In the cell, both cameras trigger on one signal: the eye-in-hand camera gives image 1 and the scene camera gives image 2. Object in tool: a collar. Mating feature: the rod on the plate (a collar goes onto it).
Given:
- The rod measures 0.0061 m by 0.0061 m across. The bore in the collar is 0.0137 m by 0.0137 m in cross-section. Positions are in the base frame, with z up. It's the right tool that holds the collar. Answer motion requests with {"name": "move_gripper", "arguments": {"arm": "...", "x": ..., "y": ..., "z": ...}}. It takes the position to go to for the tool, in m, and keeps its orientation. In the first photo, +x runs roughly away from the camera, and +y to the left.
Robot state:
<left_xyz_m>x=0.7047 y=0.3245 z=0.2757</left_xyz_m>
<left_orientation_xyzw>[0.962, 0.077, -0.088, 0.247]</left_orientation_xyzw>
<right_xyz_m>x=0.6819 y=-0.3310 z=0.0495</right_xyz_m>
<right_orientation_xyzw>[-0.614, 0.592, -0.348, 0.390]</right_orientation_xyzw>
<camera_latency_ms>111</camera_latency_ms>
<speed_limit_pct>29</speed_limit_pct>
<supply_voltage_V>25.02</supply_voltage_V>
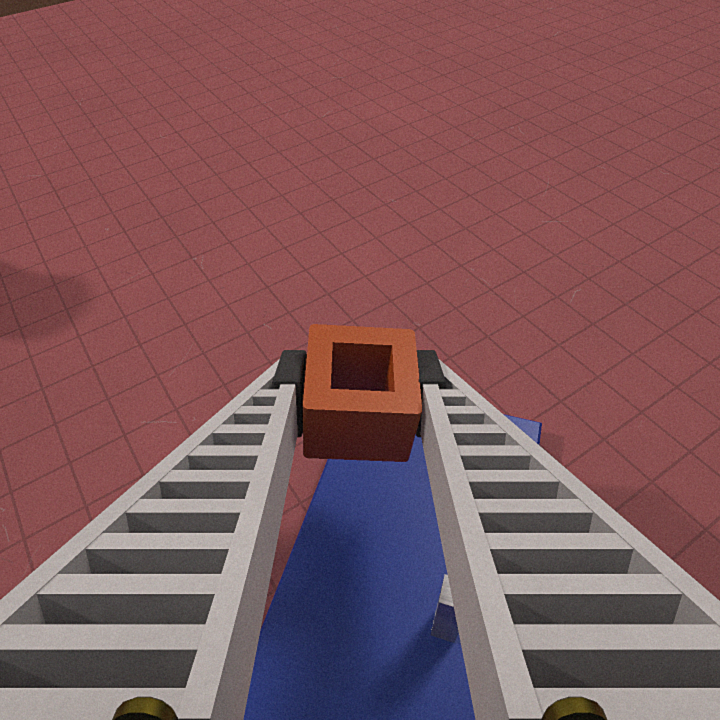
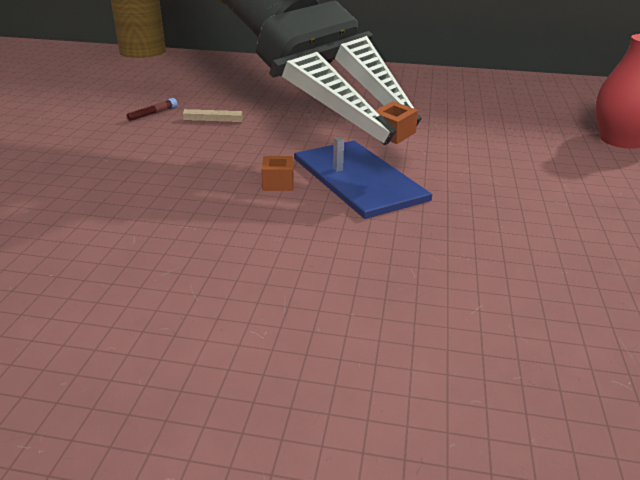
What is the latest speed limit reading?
29%

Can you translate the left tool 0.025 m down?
{"name": "move_gripper", "arguments": {"arm": "left", "x": 0.7047, "y": 0.3245, "z": 0.2507}}
